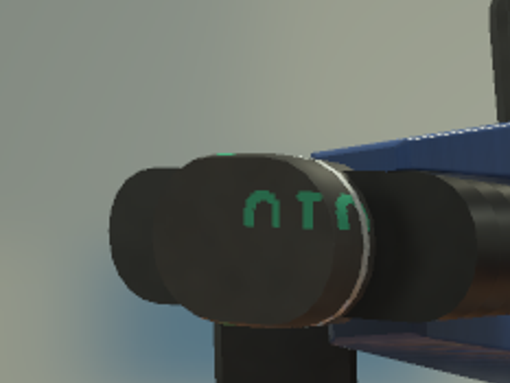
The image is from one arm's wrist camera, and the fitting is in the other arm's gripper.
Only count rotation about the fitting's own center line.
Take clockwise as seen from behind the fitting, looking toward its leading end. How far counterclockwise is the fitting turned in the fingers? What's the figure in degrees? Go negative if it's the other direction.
7
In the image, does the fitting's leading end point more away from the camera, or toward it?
Toward
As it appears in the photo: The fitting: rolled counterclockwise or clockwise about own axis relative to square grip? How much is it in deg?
7 degrees clockwise
